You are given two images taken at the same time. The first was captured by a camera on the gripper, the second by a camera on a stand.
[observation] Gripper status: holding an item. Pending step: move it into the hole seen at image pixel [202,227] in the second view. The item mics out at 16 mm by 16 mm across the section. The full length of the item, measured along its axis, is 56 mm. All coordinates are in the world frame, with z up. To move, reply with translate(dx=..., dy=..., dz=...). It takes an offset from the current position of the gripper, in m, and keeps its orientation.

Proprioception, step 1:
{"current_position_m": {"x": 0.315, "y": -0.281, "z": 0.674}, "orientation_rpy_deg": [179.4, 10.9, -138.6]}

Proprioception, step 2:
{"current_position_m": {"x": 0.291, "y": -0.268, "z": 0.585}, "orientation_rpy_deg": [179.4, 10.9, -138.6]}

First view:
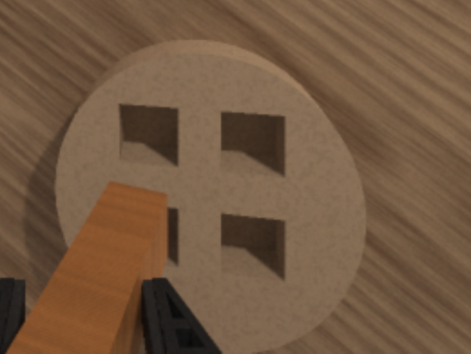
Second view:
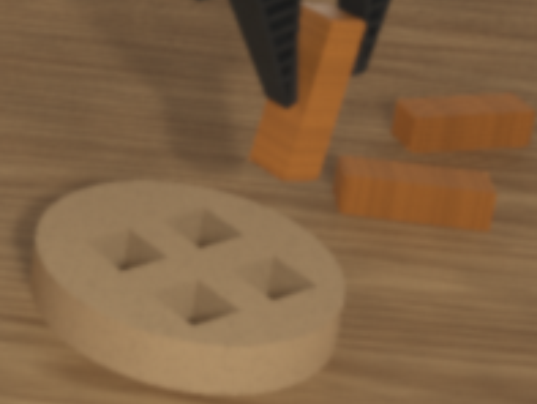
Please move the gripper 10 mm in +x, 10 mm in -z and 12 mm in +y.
translate(dx=0.010, dy=0.012, dz=-0.010)
